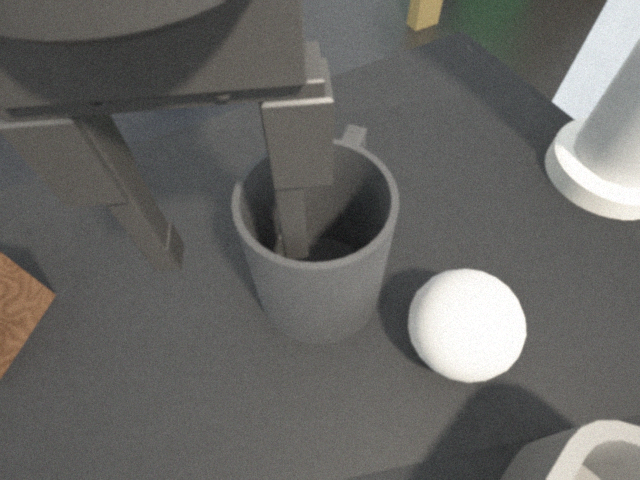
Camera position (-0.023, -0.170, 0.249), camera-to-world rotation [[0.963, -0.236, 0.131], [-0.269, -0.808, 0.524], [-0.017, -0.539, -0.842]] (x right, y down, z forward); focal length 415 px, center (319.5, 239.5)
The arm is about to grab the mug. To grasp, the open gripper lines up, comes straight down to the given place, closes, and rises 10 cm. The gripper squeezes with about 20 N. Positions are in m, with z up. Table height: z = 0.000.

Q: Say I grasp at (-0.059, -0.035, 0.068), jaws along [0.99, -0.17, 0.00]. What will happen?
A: A finger hits the mug on the way in.
